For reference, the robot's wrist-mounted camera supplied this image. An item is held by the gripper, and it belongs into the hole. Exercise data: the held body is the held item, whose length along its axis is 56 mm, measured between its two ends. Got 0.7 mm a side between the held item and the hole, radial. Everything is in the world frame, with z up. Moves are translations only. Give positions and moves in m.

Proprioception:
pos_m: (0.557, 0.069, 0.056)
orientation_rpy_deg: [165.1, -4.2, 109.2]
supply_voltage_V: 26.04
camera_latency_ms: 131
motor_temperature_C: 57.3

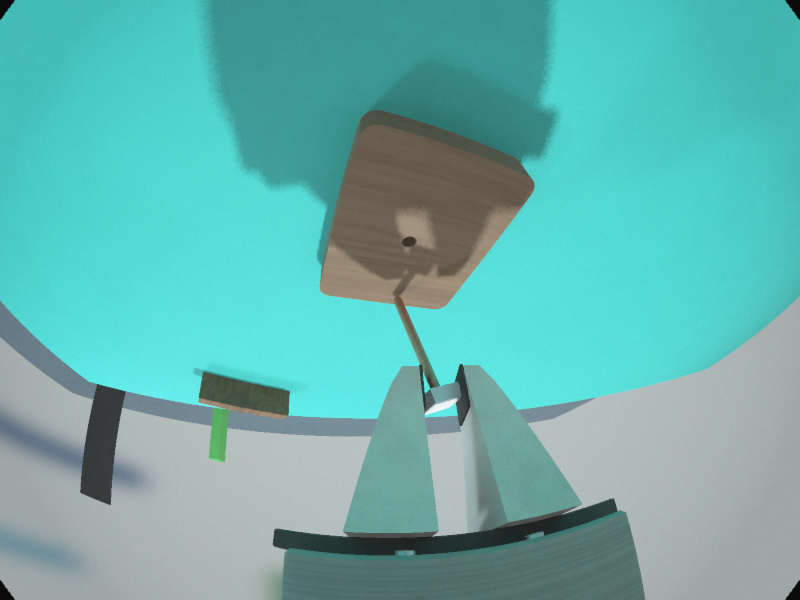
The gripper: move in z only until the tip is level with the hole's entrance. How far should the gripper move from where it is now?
(0.000, 0.000, -0.001)
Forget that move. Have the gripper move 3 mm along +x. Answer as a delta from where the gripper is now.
(0.003, 0.000, 0.000)
